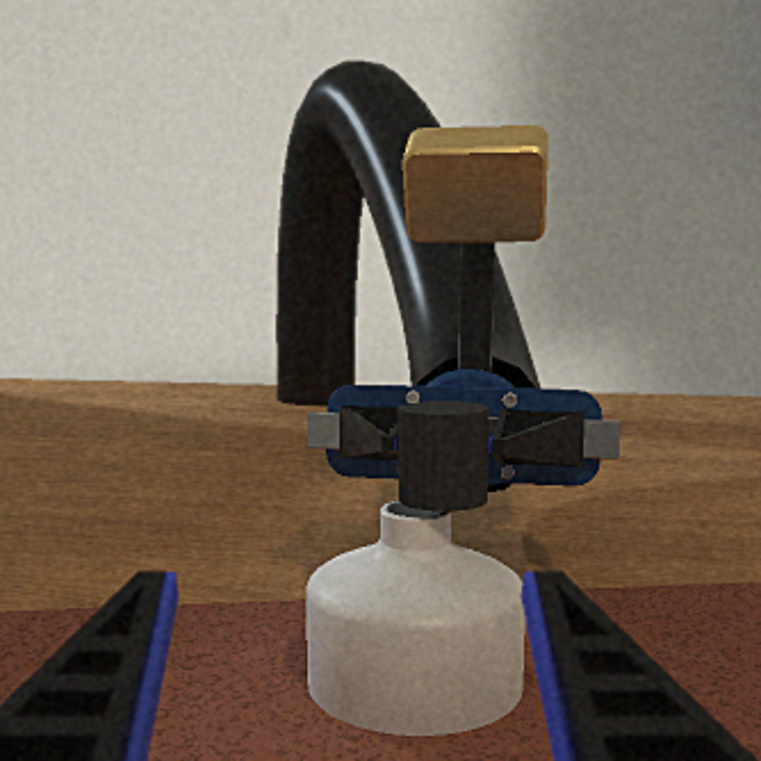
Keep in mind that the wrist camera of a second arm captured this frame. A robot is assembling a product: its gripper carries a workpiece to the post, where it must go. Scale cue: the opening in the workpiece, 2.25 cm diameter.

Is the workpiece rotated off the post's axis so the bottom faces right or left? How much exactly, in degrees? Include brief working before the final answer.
Bottom at [443, 500]
20 mm back along its center line: [443, 433]
If it were straight, that would be at [443, 434]
The difference has a component of 0.7 px left
At about 3.45 px/mm, that's 0.7 / 3.45 = 0.2 mm
Its tail end leans asin(0.2 / 20) = 1° that way, so its bottom points right
So: 1° right
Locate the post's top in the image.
[415, 508]
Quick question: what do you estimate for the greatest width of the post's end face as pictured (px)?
68
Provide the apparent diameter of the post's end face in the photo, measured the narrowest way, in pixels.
19
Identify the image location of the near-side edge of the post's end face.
[414, 518]
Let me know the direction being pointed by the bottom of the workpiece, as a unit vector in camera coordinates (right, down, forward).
[0.02, 0.98, 0.18]
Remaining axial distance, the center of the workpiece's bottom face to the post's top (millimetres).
3.0 mm
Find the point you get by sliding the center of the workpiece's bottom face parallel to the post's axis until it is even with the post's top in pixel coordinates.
[442, 509]
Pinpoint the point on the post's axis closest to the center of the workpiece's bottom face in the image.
[415, 499]
